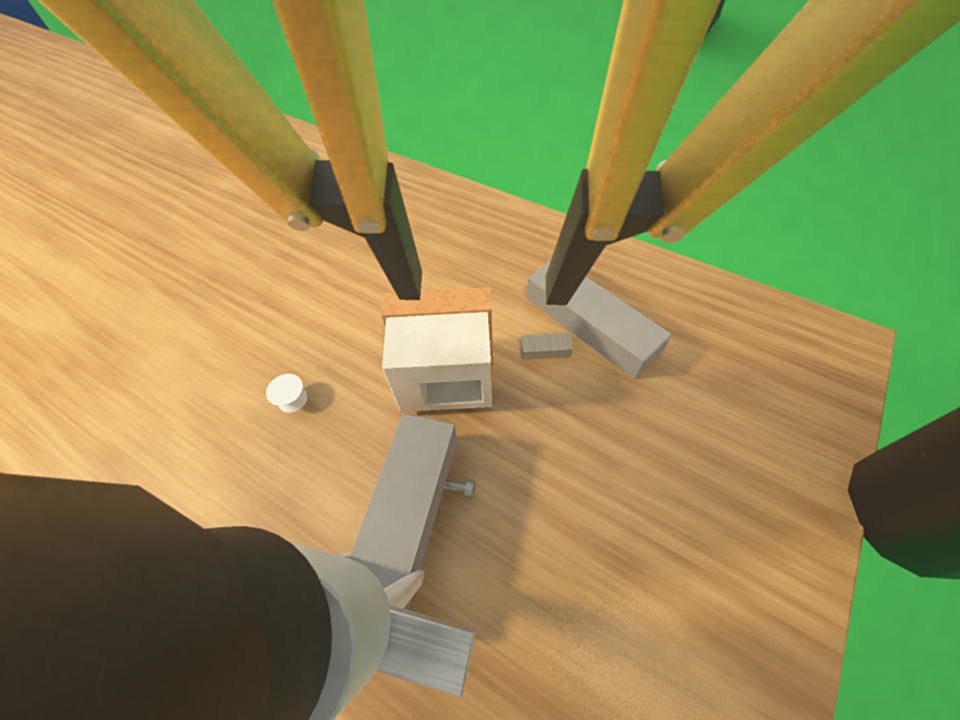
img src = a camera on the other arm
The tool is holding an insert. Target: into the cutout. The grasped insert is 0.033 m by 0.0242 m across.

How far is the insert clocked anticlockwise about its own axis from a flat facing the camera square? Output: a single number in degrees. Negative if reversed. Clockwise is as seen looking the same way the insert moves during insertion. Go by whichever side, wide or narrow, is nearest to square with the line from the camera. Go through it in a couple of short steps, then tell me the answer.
Across its tip, its midline runs from (408, 420) to (454, 430)
Square to the camera, that would run from (407, 418) to (454, 432)
So it's rolled about 14° anticlockwise
So: 14
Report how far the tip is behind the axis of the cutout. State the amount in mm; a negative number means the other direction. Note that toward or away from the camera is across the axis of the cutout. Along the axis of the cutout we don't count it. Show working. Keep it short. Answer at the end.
Tip at (431, 425), cutout at (452, 393)
Gap along the axis ≈ 20.5 mm
Pushed straight in, it lands at (431, 396)
Its miss has a component of 3.1 px away from the viewer
Scale that way ≈ 0.73 px/mm
Offset = 3.1 / 0.73 = 4.2 mm
So: 4.2
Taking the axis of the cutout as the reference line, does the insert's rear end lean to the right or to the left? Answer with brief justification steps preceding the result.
Tip at (431, 425)
50 mm back along its center line: (405, 504)
If it were straight, that would be at (429, 506)
The difference has a component of 24.4 px to the left
At about 1.77 px/mm, that's 24.4 / 1.77 = 13.8 mm
Its rear end leans asin(13.8 / 50) = 16° that way, so its tip points to the right
So: left
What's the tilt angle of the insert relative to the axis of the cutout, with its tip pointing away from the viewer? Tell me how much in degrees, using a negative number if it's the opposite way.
-2
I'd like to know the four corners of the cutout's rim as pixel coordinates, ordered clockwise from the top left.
(420, 384), (480, 380), (482, 402), (426, 405)
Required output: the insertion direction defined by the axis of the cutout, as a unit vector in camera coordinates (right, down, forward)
[-0.04, -0.84, 0.54]
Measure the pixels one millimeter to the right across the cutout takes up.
1.5
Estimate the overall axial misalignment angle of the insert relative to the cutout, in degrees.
16
